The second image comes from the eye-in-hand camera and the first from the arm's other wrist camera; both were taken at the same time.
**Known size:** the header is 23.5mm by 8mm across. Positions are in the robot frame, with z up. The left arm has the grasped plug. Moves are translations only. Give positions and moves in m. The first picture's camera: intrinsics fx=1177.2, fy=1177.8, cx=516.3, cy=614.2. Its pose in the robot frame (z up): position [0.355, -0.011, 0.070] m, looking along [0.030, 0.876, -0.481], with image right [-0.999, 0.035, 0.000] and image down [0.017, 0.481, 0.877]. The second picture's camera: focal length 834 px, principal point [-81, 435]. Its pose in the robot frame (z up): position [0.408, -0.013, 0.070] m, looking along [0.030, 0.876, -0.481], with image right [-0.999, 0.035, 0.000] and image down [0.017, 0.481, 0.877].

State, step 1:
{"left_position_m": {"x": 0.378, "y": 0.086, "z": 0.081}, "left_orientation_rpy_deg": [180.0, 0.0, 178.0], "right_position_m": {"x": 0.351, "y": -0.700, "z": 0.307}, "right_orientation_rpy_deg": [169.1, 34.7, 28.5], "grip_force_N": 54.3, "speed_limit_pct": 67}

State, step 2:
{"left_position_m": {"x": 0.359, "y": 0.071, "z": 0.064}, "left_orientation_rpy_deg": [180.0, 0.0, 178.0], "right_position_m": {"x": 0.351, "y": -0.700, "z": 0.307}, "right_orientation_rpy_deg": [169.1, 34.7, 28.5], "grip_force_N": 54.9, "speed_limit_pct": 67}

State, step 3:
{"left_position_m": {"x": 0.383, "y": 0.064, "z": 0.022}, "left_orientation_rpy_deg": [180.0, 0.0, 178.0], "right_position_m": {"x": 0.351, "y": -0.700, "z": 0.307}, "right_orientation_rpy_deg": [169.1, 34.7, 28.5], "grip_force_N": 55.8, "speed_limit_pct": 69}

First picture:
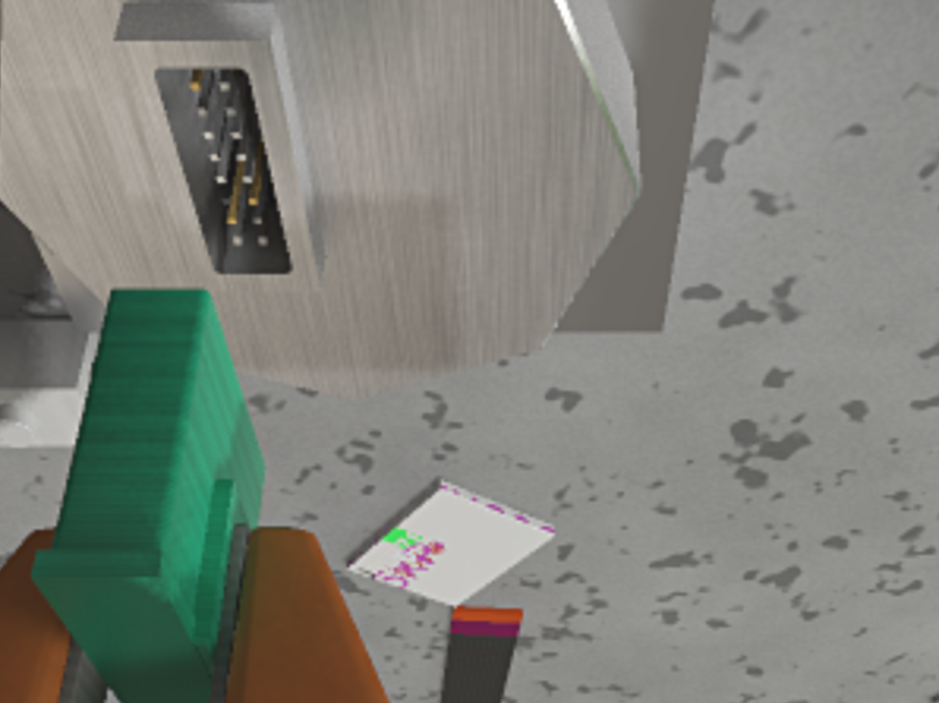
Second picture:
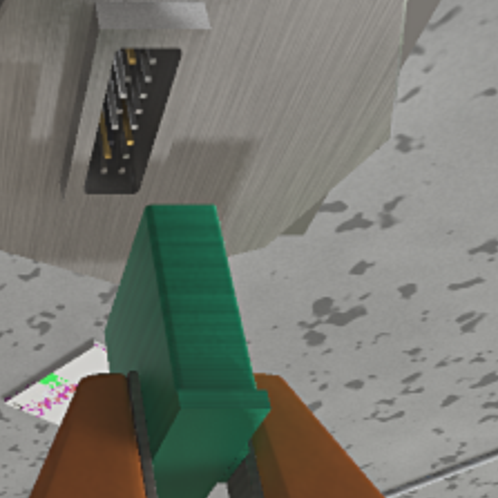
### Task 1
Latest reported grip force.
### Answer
55.8 N
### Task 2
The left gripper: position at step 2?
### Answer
{"x": 0.359, "y": 0.071, "z": 0.064}
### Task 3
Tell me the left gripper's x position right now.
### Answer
0.383
